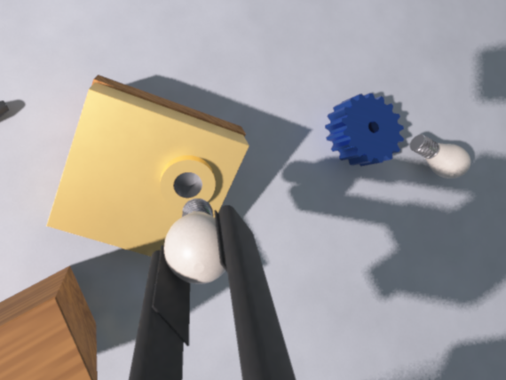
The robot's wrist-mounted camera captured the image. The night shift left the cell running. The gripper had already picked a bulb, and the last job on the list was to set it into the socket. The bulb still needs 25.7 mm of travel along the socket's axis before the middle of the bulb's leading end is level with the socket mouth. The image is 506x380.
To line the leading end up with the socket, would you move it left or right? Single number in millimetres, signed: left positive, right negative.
3.1
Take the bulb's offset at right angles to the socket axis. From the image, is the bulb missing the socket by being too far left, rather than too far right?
No
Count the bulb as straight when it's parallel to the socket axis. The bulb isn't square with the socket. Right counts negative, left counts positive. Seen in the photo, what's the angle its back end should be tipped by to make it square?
-3°
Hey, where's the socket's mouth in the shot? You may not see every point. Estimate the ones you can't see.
[187, 185]
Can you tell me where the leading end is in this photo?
[197, 211]
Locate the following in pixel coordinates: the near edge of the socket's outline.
[186, 172]
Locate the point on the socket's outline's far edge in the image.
[189, 198]
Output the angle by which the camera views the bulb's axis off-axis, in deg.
27°
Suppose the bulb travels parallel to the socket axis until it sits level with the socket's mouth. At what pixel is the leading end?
[193, 185]
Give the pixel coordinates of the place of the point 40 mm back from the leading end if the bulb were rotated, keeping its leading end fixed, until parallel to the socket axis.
[206, 269]
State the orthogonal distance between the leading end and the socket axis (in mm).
3.1 mm
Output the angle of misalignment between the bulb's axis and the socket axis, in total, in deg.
5°
